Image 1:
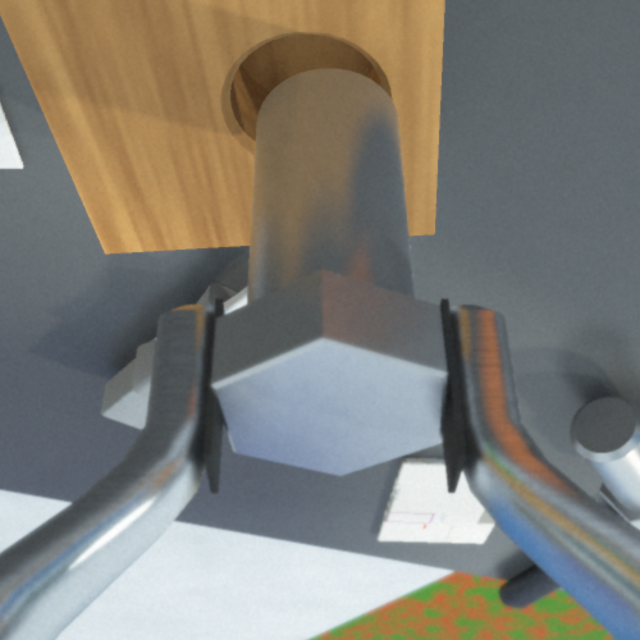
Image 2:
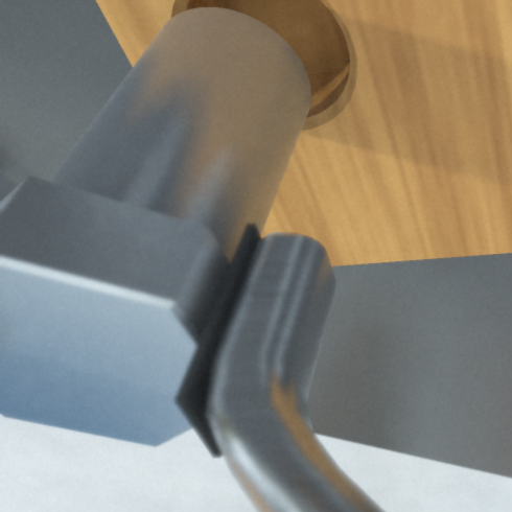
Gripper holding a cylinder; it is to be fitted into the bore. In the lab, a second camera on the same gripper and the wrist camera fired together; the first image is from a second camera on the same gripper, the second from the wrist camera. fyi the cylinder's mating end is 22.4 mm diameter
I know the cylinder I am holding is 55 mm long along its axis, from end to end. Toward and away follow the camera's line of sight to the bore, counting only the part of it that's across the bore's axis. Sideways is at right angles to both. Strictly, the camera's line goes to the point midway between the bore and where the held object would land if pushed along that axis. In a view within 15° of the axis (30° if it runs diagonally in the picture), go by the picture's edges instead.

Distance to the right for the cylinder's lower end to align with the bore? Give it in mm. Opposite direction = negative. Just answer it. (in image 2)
2
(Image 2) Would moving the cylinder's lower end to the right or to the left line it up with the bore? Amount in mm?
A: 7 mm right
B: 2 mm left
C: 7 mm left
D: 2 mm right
D
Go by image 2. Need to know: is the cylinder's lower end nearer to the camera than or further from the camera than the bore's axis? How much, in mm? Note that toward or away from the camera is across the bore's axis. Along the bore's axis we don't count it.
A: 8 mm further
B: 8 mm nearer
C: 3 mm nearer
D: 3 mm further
D
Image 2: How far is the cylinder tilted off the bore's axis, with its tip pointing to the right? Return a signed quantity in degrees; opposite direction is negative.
-1
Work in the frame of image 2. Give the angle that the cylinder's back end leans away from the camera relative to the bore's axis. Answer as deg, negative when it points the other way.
1
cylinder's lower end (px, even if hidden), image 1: [327, 120]
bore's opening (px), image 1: [306, 106]
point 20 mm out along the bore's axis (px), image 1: [305, 195]
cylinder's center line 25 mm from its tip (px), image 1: [329, 235]
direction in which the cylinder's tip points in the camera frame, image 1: [0.00, -0.82, 0.57]
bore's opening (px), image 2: [266, 54]
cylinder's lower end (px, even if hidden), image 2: [238, 73]
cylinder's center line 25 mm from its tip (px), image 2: [183, 175]
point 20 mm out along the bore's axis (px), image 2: [228, 125]
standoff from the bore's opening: 4 mm
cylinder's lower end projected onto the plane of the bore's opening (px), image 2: [246, 59]
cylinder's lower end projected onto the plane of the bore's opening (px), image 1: [327, 102]
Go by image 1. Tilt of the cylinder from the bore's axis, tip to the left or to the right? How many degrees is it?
0°
